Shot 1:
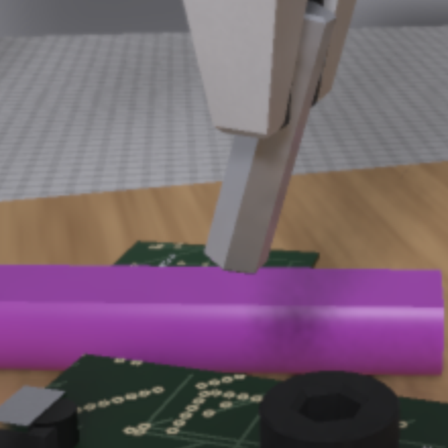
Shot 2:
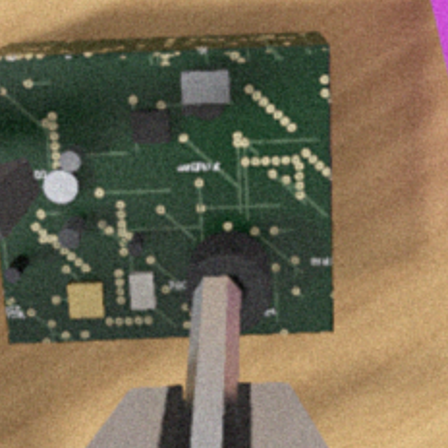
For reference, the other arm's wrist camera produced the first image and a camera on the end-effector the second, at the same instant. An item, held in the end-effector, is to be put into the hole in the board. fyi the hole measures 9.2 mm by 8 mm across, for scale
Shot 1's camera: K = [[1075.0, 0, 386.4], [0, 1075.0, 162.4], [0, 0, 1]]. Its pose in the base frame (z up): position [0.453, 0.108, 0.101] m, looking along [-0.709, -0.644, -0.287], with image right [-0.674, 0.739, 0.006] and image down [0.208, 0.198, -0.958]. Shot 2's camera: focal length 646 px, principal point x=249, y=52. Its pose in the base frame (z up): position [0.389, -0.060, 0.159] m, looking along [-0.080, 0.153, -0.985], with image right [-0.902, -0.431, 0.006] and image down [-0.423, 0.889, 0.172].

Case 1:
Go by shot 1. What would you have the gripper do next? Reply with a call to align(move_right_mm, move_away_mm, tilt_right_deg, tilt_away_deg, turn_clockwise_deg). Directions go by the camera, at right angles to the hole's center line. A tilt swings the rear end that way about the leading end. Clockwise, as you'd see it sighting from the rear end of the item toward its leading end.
align(12.5, -3.6, -16, 7, 0)
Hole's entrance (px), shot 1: x=329, y=402
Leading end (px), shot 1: x=234, y=260
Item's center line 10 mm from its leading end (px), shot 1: x=252, y=195
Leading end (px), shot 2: x=217, y=289
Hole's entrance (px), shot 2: x=228, y=294
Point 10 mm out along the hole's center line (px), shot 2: x=227, y=320
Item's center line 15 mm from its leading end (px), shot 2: x=213, y=358
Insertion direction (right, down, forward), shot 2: [-0.01, -0.17, 0.99]
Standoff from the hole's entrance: 20.3 mm
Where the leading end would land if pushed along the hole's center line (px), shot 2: x=221, y=240
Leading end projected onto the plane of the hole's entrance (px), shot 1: x=239, y=393
